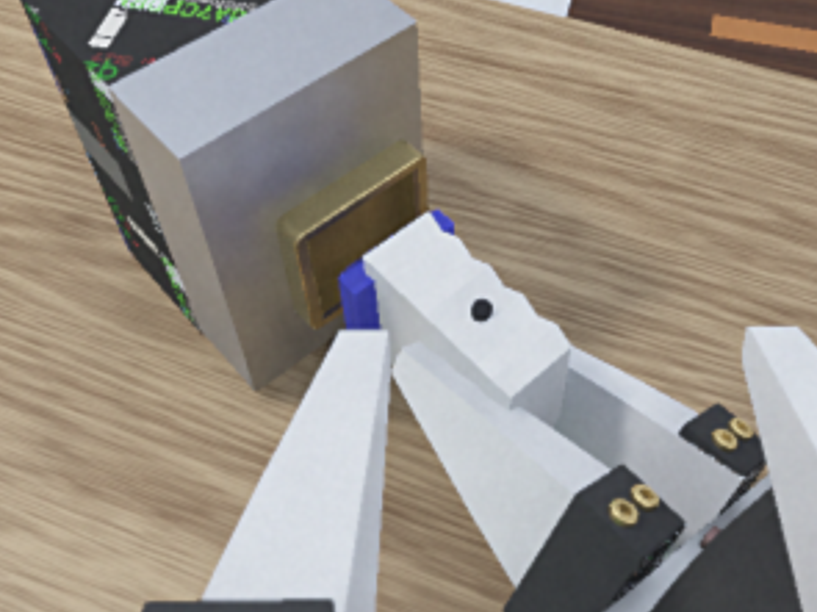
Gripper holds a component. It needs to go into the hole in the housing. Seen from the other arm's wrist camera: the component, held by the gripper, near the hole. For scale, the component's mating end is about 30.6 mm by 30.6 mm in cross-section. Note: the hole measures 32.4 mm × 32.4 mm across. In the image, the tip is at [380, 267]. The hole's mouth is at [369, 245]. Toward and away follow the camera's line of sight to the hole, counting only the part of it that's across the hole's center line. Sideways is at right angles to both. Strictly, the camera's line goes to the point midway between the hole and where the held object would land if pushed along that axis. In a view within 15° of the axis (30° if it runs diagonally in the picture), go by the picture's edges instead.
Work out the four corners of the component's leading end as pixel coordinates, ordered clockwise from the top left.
[348, 266], [407, 225], [410, 268], [354, 309]
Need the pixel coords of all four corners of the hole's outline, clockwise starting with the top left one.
[310, 241], [415, 172], [419, 249], [325, 316]
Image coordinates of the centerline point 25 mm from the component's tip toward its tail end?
[446, 330]
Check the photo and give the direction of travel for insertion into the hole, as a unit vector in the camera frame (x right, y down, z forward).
[-0.69, -0.57, 0.45]
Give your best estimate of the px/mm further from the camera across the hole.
2.0
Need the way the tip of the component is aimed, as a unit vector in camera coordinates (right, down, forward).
[-0.68, -0.58, 0.45]
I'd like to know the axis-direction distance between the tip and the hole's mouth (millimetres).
7
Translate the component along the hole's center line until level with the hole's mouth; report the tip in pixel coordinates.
[362, 250]
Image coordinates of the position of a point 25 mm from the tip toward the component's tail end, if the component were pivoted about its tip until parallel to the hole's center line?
[446, 330]
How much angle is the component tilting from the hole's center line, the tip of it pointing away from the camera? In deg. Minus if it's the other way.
0
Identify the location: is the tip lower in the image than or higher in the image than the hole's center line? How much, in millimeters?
2 mm lower
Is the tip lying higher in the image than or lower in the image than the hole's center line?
Lower
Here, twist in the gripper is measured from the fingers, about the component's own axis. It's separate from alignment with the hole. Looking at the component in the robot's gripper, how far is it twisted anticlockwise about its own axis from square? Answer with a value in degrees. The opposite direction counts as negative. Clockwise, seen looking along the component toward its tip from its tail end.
+31
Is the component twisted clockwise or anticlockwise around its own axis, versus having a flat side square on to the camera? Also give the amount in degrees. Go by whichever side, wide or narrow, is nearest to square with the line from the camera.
22° clockwise
